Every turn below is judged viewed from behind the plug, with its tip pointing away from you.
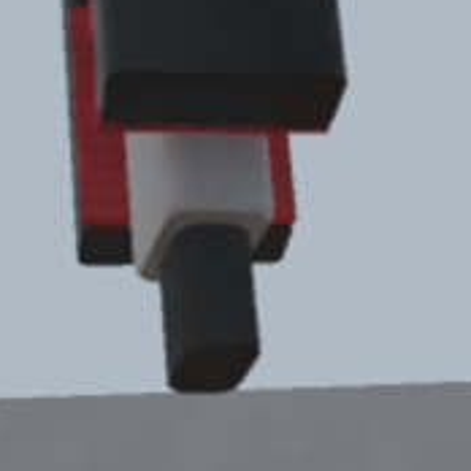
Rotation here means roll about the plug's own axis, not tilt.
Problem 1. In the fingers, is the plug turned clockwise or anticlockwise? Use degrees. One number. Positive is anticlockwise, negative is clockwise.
6.2
